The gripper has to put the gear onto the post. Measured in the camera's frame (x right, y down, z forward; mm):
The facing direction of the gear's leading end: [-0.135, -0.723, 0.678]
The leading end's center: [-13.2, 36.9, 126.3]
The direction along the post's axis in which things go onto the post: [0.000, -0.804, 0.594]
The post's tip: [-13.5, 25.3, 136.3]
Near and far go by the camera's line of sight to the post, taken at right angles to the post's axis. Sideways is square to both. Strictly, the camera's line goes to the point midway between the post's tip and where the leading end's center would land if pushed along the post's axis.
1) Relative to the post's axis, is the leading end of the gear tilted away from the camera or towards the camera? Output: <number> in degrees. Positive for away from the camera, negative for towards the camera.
+8
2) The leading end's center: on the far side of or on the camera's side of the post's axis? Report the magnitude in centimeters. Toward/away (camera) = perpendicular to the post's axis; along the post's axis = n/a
0.1 cm to the camera's side
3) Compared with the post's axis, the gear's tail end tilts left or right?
right
